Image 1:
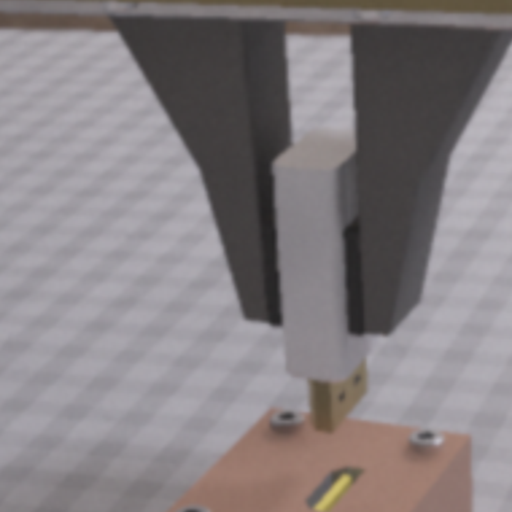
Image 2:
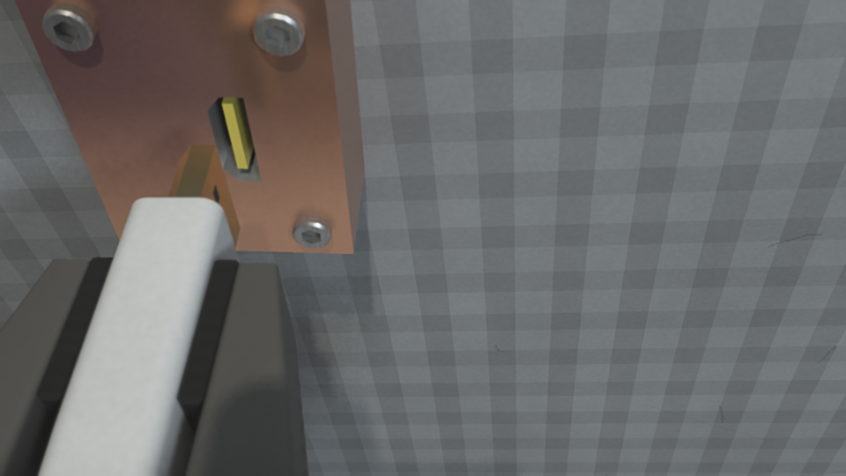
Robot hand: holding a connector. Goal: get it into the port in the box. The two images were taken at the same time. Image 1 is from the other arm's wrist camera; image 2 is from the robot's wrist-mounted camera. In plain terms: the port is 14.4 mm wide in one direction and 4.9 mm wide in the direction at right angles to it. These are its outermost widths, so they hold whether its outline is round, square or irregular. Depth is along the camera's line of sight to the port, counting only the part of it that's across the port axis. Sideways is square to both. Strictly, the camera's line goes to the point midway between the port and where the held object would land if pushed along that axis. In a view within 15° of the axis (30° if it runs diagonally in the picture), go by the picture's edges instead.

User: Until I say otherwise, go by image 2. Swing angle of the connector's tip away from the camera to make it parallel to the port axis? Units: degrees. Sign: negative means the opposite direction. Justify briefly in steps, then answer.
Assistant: Tip at (210, 187)
30 mm back along its center line: (146, 418)
If it were straight, that would be at (139, 415)
The difference has a component of 1.3 px away from the camera
At about 4.97 px/mm, that's 1.3 / 4.97 = 0.3 mm
Its tail end leans asin(0.3 / 30) = 1° that way, so its tip points toward the camera
So: +1
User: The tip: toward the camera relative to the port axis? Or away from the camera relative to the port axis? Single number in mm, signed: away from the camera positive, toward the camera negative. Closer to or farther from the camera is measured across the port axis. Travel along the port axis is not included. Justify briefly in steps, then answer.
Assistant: Image 2: tip at (210, 187), port at (234, 141)
Image 1: tip at (336, 411), port at (332, 488)
Let g be the gap along the axis, d the offset away from image 2's camera, and s the offset to the right in image 2
s ≈ -1.2 mm
In image 2 it looks 5.9 mm out along the axis: 0.7 g + 0.71 d + 0.01 s = 5.9
In image 1 it looks 11.3 mm out along the axis: 0.88 g - 0.32 d - 0.35 s = 11.3
Solving: g = 11.3 mm, d = -2.8 mm
So: -2.8
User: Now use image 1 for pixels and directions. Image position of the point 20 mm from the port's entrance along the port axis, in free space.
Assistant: (325, 367)
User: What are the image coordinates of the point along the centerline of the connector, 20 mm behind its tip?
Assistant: (330, 287)
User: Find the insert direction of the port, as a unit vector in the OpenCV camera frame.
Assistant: [0.08, 0.86, 0.50]
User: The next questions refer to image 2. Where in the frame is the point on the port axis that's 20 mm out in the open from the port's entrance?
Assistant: (199, 260)
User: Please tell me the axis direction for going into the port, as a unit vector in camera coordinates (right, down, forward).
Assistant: [0.04, -0.75, 0.66]
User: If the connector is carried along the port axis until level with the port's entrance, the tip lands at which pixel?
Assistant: (229, 123)
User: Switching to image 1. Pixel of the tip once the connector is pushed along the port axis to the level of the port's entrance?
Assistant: (340, 478)
